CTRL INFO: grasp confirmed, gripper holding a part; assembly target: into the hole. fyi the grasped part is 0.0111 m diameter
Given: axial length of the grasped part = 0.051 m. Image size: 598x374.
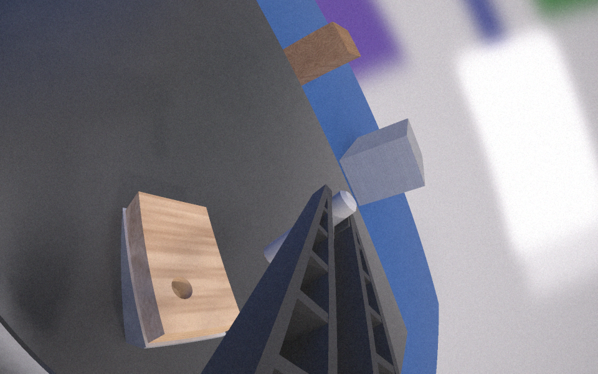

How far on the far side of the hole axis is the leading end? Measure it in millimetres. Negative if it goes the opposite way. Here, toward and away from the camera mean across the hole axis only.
+21.0

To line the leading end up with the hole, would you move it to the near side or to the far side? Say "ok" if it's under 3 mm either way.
Near side

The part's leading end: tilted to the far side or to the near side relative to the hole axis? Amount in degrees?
0°

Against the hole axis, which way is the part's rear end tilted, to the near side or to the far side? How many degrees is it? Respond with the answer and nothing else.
0°

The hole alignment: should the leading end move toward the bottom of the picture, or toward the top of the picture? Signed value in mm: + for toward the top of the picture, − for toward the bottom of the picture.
+13.3

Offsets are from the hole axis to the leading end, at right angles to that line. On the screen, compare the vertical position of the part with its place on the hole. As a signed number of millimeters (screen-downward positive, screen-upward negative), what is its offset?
+13.3 mm

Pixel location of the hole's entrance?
(182, 287)

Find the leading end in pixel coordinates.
(269, 257)

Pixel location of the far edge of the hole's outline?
(189, 283)

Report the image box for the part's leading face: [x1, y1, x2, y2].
[263, 251, 274, 264]

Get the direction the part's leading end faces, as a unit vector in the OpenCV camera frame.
[-0.72, 0.59, 0.37]

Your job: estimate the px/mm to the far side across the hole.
1.4

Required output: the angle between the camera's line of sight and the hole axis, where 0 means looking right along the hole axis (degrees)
39°

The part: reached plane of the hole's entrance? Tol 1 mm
No

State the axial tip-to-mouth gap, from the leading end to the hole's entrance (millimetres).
44.0 mm

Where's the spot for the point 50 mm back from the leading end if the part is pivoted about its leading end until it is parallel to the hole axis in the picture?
(349, 200)

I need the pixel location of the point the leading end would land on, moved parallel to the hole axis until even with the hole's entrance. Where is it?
(218, 291)

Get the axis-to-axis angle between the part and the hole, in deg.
1°
